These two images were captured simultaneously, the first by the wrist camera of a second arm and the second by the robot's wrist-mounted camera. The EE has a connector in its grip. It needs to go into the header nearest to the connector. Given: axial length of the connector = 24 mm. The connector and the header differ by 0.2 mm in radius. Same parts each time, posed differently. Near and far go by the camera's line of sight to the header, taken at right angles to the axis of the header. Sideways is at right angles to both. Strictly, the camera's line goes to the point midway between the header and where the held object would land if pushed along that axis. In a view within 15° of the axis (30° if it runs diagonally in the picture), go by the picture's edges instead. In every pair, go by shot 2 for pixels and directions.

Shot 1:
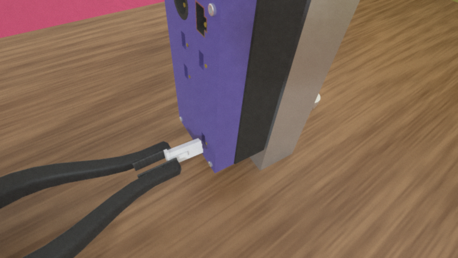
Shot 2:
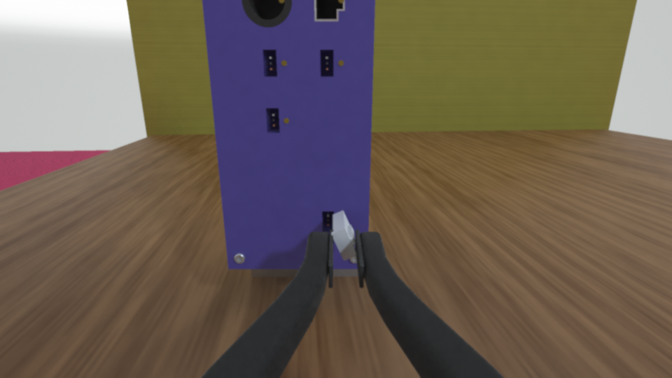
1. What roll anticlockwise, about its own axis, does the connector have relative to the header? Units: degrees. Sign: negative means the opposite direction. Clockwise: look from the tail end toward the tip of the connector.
+24
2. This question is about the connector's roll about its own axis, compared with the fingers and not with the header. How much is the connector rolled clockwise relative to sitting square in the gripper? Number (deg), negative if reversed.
-24
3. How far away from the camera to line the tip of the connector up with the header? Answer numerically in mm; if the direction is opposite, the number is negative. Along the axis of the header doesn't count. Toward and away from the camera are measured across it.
+1.8
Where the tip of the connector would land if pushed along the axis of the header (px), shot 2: (342, 217)

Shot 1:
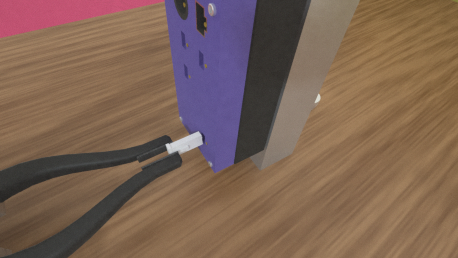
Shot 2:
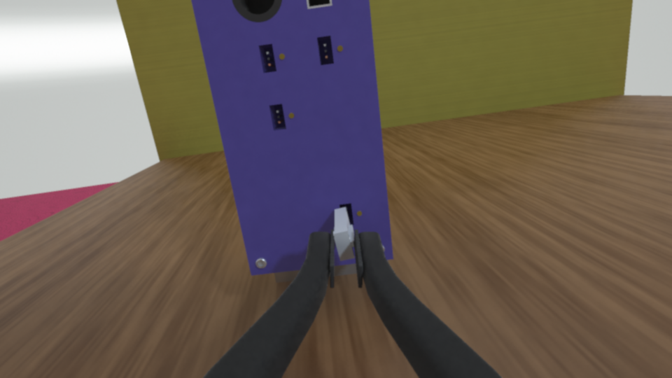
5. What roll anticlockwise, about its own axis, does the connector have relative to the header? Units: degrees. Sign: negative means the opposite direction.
+6
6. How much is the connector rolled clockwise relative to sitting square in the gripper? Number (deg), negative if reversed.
-13
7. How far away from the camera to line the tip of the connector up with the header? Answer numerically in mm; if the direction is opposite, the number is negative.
-1.0
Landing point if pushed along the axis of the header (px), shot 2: (342, 217)

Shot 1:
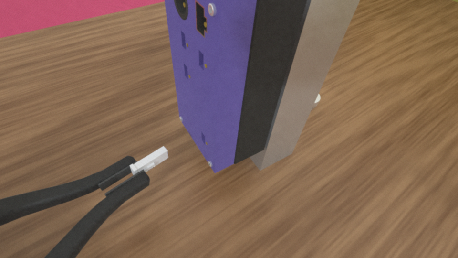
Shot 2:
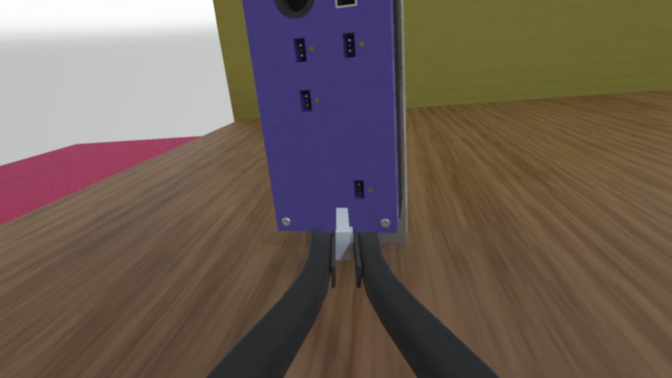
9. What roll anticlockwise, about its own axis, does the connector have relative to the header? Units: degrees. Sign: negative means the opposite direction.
-5
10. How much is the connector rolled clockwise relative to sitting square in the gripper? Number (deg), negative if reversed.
0
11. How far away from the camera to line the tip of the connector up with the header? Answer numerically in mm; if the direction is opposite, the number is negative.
-3.5
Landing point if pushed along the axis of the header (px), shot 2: (352, 194)
